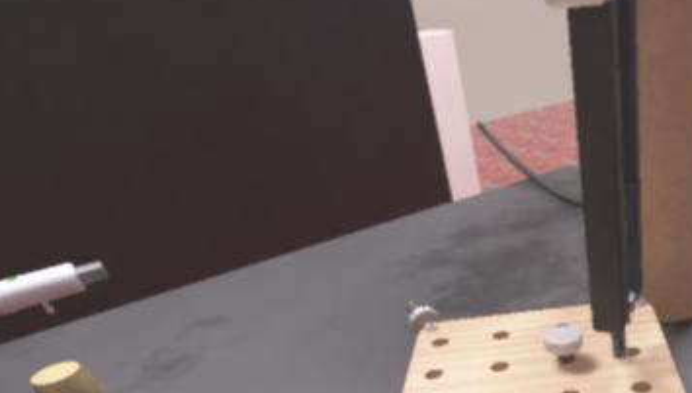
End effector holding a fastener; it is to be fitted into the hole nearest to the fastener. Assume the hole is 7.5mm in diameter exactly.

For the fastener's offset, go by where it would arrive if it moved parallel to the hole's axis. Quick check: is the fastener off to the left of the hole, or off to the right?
It's off to the left.
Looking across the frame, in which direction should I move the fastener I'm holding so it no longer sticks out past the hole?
To the right.
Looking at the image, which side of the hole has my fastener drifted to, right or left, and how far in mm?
Left, 4 mm
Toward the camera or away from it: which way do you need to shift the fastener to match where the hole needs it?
Away
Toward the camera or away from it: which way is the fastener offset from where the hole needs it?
Toward
